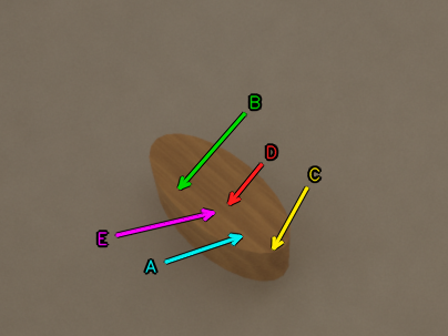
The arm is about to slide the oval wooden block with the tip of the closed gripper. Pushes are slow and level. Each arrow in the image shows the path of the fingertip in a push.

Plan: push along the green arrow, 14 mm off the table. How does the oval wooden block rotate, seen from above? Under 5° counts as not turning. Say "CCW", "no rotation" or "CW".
CCW
